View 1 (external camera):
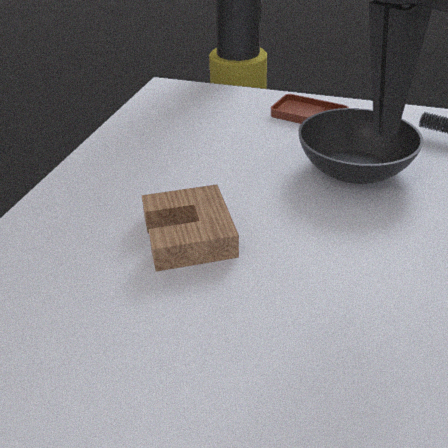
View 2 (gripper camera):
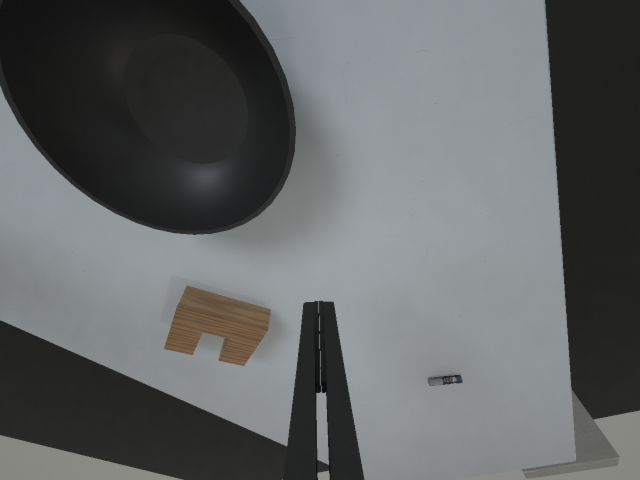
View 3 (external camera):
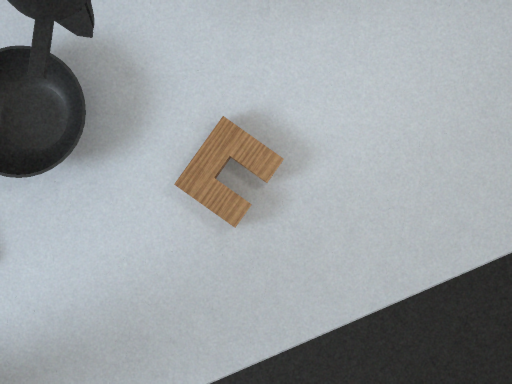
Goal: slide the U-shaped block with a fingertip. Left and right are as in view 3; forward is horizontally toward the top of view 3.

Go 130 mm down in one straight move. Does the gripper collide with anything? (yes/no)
yes
